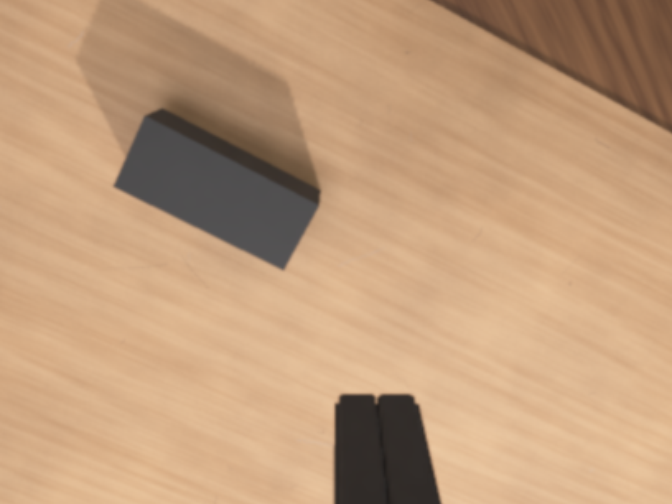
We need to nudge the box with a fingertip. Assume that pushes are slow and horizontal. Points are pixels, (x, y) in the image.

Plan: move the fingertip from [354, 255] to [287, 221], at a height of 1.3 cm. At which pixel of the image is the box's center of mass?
[222, 188]

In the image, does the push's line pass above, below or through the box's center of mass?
Through it

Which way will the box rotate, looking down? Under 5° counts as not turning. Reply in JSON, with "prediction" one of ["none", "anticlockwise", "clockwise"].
{"prediction": "none"}
